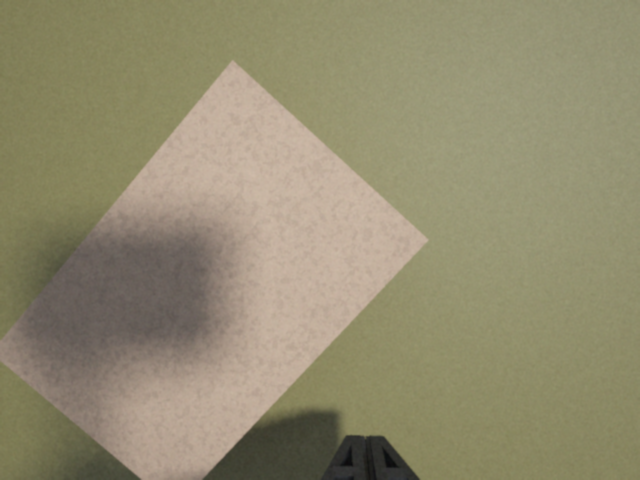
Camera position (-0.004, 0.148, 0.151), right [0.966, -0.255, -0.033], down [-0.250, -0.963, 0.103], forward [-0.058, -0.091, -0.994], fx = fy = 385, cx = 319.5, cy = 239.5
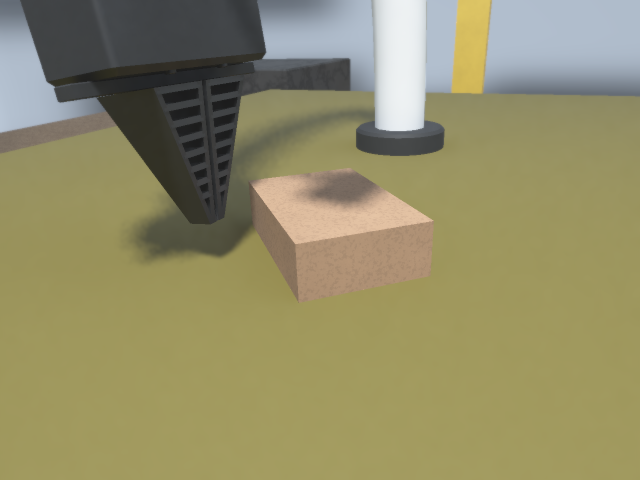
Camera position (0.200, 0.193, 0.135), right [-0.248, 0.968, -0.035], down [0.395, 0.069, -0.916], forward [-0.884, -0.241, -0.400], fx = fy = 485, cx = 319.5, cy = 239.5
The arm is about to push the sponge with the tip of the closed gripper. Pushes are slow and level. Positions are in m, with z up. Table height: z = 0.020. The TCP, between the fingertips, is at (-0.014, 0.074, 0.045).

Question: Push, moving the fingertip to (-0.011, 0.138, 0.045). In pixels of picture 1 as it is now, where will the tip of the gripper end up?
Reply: (316, 241)

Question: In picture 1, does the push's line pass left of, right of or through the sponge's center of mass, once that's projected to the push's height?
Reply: Right of it

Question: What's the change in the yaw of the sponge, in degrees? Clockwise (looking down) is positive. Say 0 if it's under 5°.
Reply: -27

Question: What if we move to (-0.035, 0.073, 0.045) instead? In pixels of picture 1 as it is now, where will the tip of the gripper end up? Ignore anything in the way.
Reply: (294, 474)
